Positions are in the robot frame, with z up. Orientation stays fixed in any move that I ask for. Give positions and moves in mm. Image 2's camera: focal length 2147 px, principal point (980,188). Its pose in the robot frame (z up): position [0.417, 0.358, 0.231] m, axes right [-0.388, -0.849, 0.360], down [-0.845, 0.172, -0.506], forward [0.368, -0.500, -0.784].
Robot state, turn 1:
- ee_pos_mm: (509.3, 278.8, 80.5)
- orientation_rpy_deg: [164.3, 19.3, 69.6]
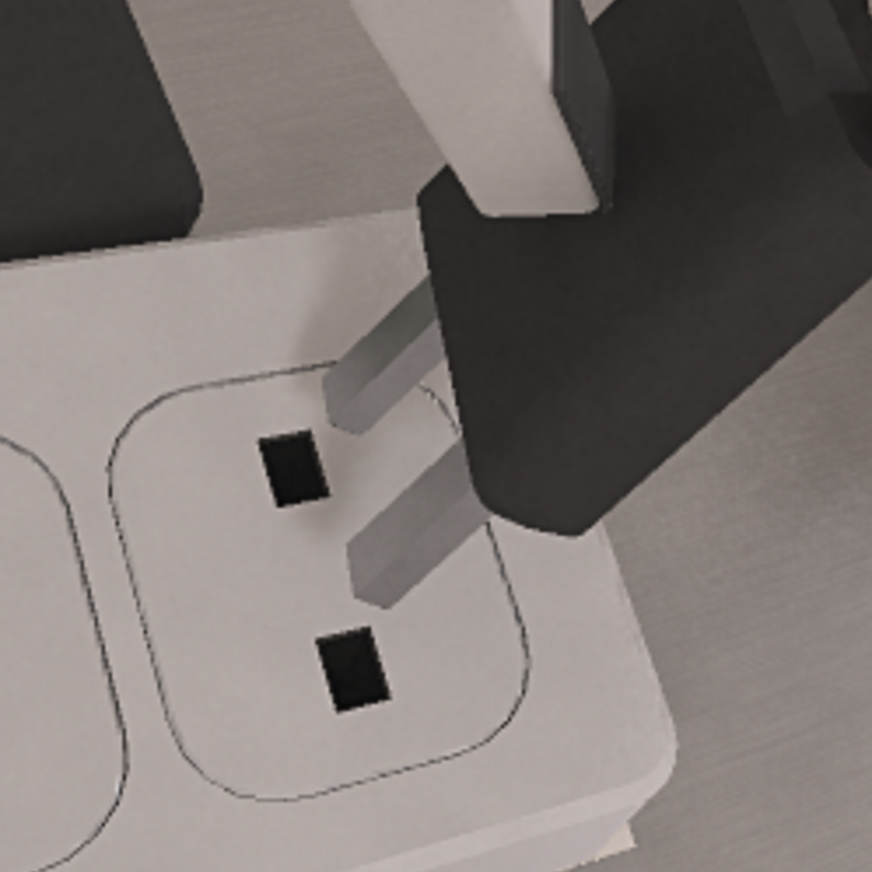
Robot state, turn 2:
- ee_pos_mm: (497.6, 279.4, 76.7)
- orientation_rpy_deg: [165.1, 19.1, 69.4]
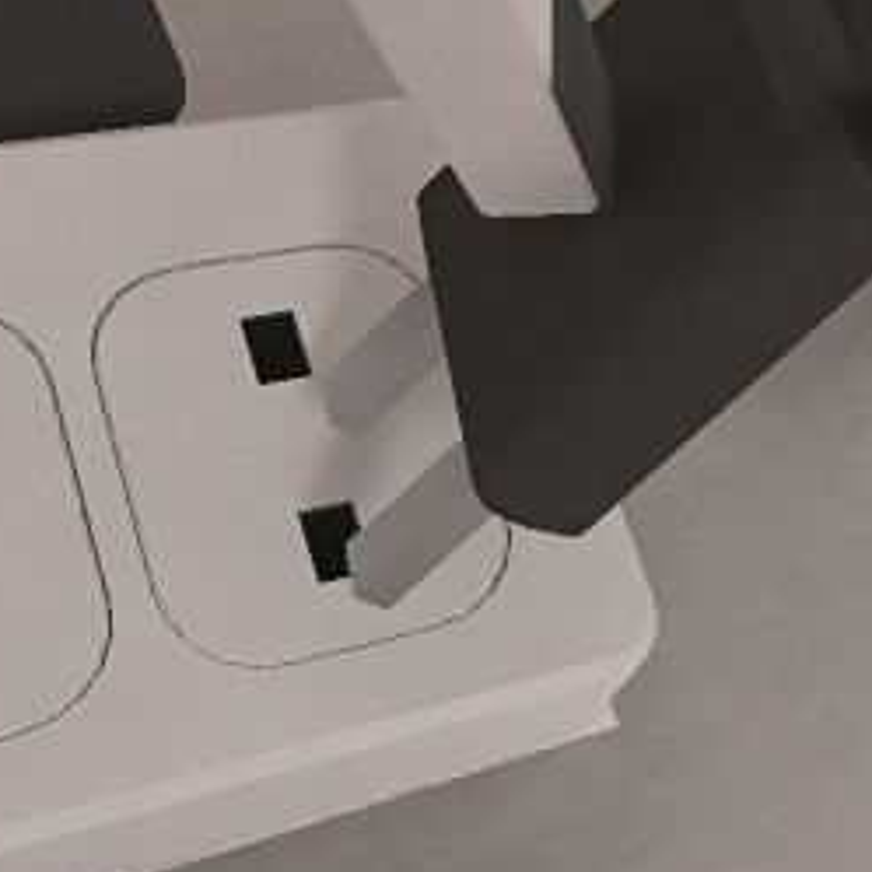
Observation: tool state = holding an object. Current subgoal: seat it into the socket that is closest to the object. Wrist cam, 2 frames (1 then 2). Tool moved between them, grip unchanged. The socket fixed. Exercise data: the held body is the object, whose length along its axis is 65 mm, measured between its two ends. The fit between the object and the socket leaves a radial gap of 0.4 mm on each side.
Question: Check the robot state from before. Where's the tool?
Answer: (497.6, 279.4, 76.7)
